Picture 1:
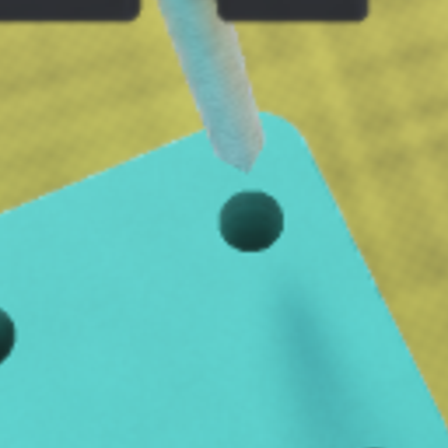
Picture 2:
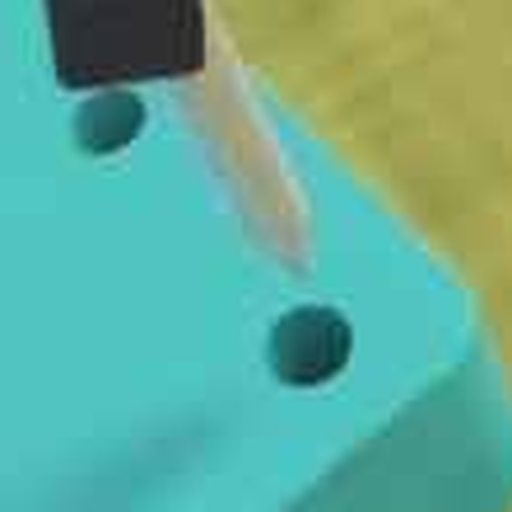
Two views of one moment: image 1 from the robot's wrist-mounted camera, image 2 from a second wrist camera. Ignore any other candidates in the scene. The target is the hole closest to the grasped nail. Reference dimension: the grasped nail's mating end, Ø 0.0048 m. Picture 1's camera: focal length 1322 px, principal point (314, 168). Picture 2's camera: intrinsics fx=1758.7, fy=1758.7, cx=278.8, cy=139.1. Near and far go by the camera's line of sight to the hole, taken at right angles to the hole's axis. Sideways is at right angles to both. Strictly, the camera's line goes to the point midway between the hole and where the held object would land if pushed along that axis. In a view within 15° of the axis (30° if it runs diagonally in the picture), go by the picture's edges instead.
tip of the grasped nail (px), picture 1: (247, 169)
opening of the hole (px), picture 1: (251, 221)
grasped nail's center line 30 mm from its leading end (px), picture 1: (198, 19)
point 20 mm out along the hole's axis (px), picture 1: (240, 144)
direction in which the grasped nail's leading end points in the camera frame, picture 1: [0.07, 0.37, 0.93]
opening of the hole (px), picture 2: (307, 345)
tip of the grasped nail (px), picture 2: (304, 276)
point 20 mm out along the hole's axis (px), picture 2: (219, 196)
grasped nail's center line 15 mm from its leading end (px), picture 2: (233, 140)
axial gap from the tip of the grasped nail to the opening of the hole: 8.5 mm
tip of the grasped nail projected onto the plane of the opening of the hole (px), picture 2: (337, 335)
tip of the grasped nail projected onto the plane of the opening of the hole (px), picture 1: (251, 200)

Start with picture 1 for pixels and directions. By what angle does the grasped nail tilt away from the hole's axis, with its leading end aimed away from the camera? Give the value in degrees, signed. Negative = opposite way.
-1

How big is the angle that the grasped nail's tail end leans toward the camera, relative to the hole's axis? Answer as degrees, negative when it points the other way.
-1

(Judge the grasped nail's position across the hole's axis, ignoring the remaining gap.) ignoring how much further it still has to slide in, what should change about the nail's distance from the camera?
make it closer

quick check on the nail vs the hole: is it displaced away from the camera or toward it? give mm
away from the camera, 2.2 mm

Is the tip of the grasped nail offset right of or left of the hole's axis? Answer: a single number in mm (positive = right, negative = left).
0.3

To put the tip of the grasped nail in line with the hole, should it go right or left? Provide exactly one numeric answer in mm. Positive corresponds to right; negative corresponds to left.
-0.3

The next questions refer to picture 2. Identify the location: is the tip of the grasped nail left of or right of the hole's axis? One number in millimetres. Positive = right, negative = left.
2.2

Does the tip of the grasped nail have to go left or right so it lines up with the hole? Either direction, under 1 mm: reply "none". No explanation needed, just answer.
left
